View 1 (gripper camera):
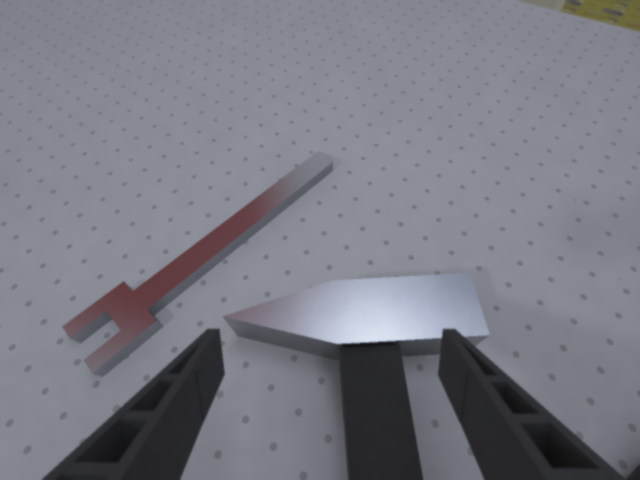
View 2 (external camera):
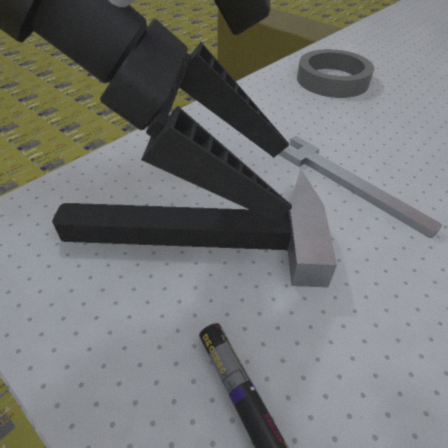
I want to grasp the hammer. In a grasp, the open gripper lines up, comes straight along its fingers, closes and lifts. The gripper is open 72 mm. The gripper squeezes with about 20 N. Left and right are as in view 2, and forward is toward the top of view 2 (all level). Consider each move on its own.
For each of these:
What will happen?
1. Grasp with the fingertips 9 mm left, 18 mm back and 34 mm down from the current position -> It's held firmly, and lifts cleanly.
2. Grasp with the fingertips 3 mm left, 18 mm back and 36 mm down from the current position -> It's held firmly, and lifts cleanly.
